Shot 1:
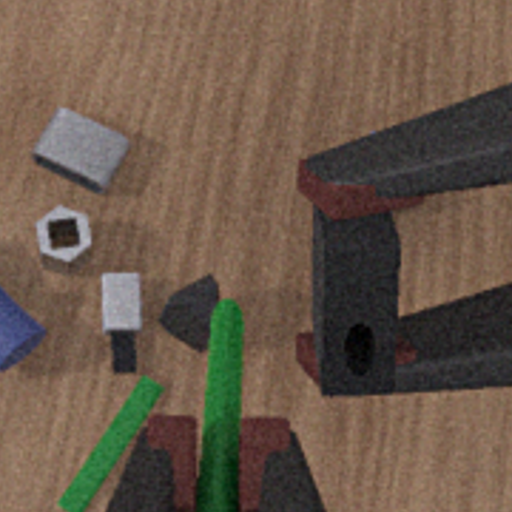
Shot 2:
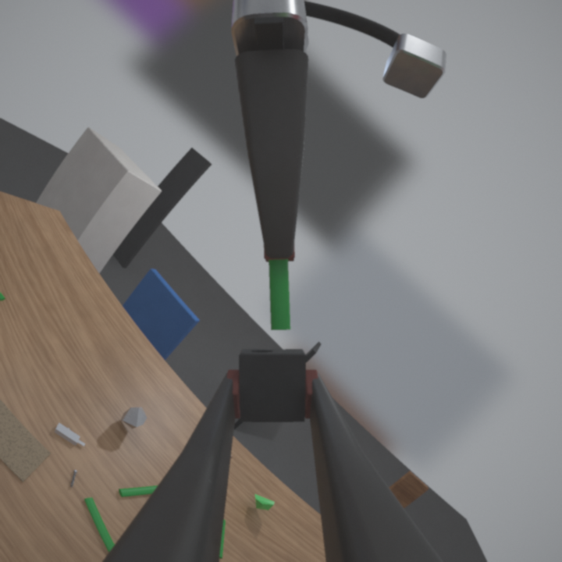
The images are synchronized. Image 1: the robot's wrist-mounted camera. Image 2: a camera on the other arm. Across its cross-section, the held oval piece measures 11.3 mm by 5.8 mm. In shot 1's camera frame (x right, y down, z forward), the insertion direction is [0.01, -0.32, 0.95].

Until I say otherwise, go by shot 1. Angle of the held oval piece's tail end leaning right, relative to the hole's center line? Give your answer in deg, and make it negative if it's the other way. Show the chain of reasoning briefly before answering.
Tip at [227, 326]
30 mm back along its center line: [221, 426]
If it were straight, that would be at [225, 421]
The difference has a component of 4.7 px left
At about 6.58 px/mm, that's 4.7 / 6.58 = 0.7 mm
Its tail end leans asin(0.7 / 30) = 1° that way, so its tip points right
Answer: -1

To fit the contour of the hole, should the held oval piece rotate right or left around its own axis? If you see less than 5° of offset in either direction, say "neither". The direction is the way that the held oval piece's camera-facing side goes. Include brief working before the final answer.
Across its tip, its midline runs from [211, 325] to [243, 326]
Matched to the hole, that would run from [211, 326] to [243, 326]
So it's rolled about 2° right
Answer: neither

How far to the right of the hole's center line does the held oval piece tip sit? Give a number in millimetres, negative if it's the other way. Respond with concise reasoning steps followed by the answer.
Tip at [227, 326], hole at [359, 349]
Gap along the axis ≈ 8.0 mm
Pushed straight in, it lands at [227, 304]
Its miss has a component of 127.4 px left
Scale that way ≈ 5.47 px/mm
Offset = 127.4 / 5.47 = 23.3 mm
Answer: -23.3

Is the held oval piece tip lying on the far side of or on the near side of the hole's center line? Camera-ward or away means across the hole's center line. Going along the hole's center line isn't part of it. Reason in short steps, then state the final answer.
Shot 1: tip at [227, 326], hole at [359, 349]
Shot 2: tip at [280, 329], hole at [261, 351]
Let g be the gap along the axis, d the offset away from shot 1's camera, and s the offset to the right in shot 1
s ≈ -23.3 mm
In shot 1 it looks -8.3 mm out along the axis: 0.51 g + 0.85 d + 0.09 s = -8.3
In shot 2 it looks 12.2 mm out along the axis: 0.98 g - 0.01 d - 0.18 s = 12.2
Solving: g = 8.0 mm, d = -12.1 mm
Answer: near side

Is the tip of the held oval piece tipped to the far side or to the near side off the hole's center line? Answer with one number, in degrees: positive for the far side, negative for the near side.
-2

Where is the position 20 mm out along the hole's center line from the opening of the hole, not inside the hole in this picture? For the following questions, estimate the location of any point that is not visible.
[370, 408]

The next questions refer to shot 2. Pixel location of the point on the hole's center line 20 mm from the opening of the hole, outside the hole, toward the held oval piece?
[261, 310]

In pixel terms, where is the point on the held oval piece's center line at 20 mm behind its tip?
[279, 294]

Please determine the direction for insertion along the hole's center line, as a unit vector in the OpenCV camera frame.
[0.00, 1.00, -0.04]

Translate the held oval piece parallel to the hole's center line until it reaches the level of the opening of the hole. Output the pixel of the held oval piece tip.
[280, 343]

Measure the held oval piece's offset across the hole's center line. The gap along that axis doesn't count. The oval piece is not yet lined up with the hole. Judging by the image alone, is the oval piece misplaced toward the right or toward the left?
Toward the right
